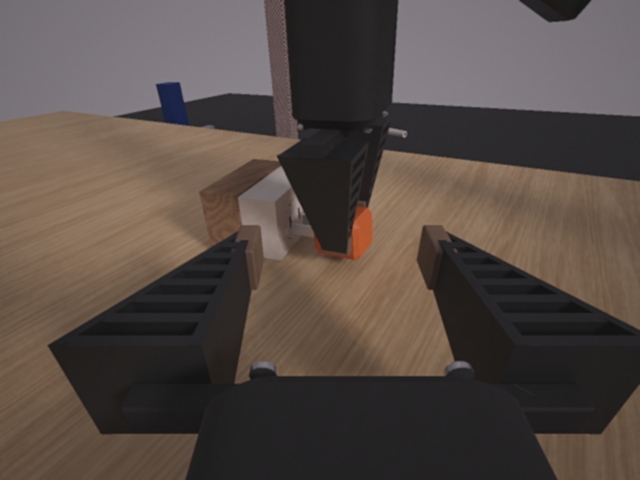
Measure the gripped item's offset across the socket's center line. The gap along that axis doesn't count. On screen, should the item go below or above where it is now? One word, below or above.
above
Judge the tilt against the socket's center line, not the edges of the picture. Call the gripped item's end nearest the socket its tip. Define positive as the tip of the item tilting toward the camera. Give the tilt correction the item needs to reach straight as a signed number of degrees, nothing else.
8
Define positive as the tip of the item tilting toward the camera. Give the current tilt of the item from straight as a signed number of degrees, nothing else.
-8
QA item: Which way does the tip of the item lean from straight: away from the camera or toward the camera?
The tip leans 8° away from the camera.
